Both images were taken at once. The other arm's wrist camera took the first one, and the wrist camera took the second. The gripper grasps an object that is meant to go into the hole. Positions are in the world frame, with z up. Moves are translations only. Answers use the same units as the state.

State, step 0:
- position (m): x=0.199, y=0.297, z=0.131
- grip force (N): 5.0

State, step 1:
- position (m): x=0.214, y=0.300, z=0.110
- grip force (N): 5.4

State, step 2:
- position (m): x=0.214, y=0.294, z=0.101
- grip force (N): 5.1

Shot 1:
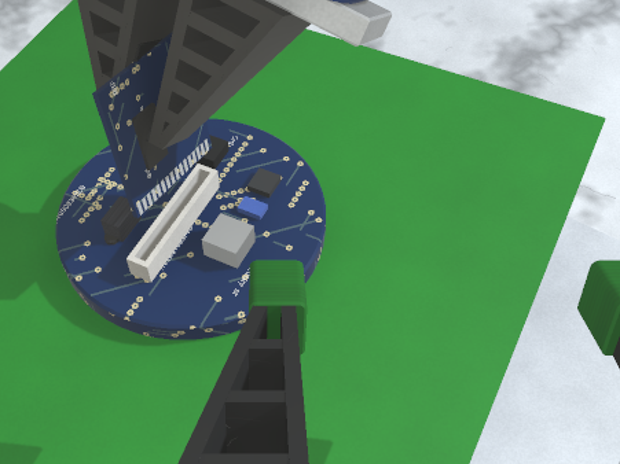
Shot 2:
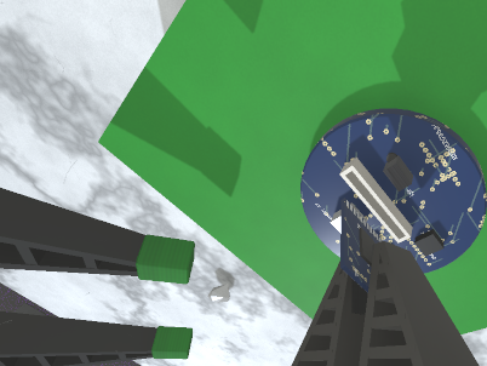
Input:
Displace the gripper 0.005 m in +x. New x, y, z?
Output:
x=0.219, y=0.294, z=0.101

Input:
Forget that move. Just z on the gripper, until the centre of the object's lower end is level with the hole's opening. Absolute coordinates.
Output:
x=0.214, y=0.294, z=0.089

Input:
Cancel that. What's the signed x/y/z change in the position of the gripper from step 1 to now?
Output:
x=0.000, y=-0.006, z=-0.009

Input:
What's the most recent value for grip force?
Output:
5.1 N
